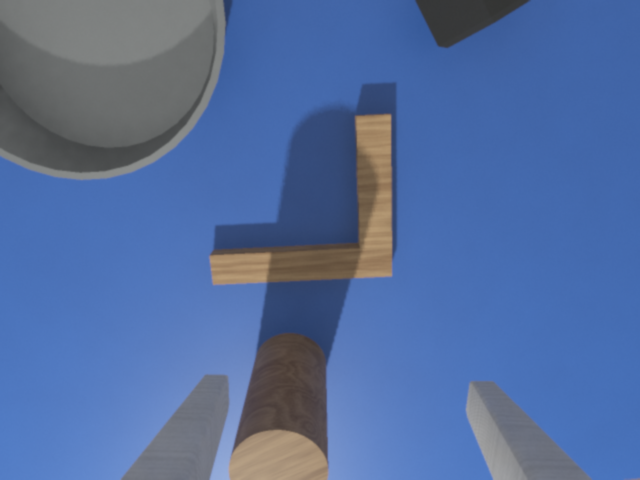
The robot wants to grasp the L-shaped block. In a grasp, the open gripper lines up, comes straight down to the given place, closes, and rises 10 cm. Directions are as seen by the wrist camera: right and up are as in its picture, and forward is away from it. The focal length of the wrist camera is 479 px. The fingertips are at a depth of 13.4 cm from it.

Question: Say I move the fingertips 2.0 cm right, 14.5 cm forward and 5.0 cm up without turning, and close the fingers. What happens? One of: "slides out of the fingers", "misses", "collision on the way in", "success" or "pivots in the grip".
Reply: success

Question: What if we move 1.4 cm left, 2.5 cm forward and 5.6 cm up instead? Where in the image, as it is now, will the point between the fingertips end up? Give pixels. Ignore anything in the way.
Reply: (300, 200)

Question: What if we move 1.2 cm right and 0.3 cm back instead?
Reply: (391, 397)

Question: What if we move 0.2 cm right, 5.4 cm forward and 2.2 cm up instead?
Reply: (346, 293)
